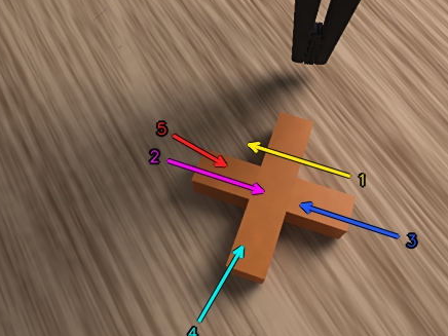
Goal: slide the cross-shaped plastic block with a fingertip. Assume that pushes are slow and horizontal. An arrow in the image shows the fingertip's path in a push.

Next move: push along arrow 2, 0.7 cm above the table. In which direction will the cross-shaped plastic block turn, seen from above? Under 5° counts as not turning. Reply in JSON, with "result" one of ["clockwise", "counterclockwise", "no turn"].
{"result": "no turn"}
